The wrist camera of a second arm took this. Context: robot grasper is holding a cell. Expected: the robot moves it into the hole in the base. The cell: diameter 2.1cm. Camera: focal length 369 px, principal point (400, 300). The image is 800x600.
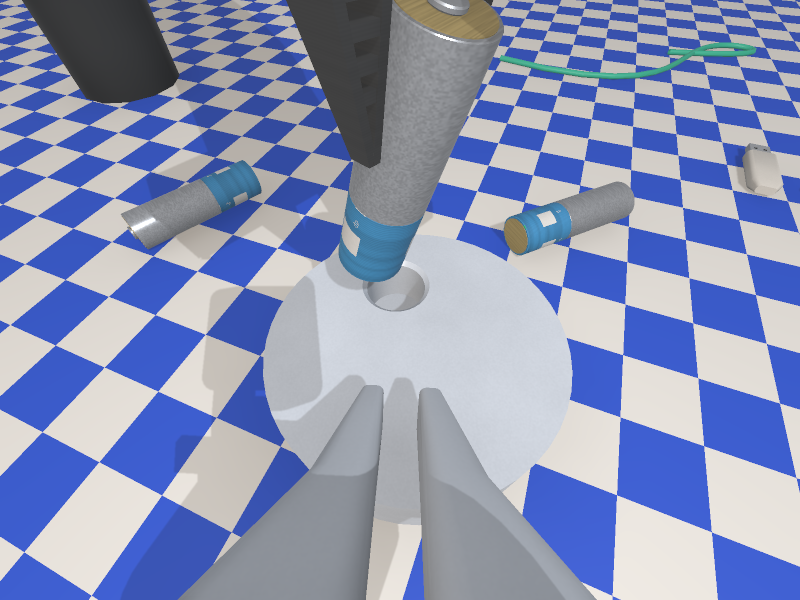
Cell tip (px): (370, 255)
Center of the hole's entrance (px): (396, 284)
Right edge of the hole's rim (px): (424, 282)
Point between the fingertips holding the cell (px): (402, 140)
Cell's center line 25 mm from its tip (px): (387, 200)
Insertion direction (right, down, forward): [0.00, 0.60, 0.80]
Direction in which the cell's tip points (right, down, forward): [-0.24, 0.48, 0.84]
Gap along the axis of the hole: 21.7 mm
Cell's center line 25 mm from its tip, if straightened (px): (364, 190)
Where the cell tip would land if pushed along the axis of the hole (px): (374, 295)
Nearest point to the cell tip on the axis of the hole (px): (395, 242)
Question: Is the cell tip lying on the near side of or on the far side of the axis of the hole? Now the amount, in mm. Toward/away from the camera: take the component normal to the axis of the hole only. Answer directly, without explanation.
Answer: 5.0 mm to the near side
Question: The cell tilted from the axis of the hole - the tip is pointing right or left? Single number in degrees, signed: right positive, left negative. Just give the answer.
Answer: -14
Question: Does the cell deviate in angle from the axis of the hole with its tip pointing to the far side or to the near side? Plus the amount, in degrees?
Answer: 8° to the far side
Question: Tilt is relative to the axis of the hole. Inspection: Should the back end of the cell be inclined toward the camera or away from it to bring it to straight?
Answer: The back end should be inclined 8° away from the camera.
